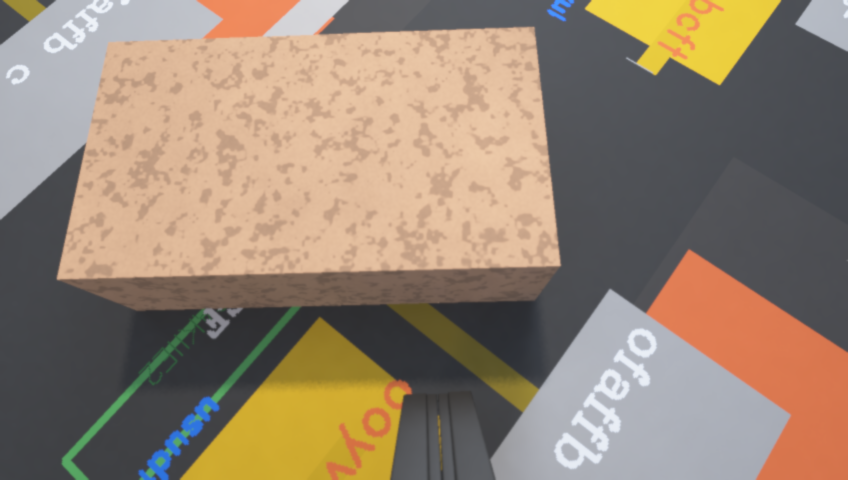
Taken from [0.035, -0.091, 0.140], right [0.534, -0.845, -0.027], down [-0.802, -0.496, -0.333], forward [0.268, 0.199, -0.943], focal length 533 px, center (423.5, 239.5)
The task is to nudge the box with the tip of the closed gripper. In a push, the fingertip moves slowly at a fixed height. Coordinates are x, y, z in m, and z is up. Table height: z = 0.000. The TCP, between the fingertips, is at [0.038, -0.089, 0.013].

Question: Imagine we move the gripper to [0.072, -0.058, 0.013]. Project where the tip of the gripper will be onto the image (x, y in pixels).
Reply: [408, 225]

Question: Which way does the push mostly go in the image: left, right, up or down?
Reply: up

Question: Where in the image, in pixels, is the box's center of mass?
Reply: [327, 174]

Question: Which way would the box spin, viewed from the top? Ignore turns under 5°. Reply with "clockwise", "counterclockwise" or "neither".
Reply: counterclockwise
